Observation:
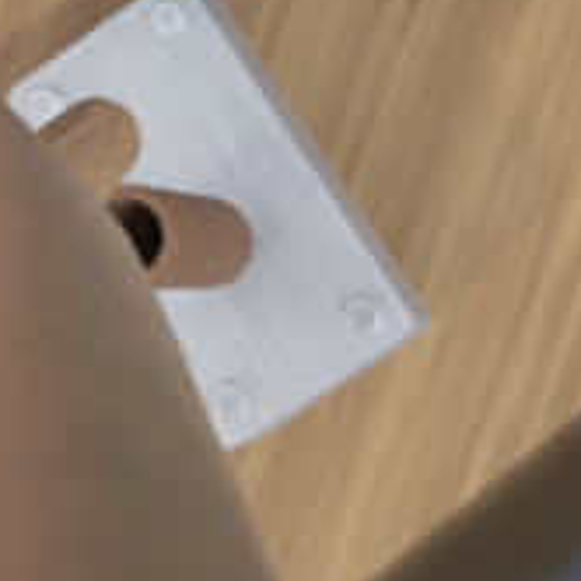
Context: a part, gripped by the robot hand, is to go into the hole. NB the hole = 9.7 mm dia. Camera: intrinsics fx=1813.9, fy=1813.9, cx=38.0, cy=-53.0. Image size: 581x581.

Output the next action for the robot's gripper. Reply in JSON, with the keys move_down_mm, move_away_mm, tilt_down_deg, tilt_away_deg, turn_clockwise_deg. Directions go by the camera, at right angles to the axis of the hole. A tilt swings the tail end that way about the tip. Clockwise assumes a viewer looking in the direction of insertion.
{"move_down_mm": 10.1, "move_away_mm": 8.3, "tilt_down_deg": -14, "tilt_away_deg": 7, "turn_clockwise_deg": 0}
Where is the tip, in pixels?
(98, 140)
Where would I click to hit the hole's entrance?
(126, 237)
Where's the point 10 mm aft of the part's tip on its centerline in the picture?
(76, 159)
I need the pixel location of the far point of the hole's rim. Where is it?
(90, 231)
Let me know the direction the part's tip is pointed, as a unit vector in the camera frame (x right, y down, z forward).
[0.24, -0.08, 0.97]
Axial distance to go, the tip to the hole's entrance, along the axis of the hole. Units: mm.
43.3 mm
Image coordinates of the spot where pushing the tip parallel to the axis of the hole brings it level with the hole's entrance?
(201, 165)
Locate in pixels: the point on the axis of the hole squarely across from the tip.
(7, 228)
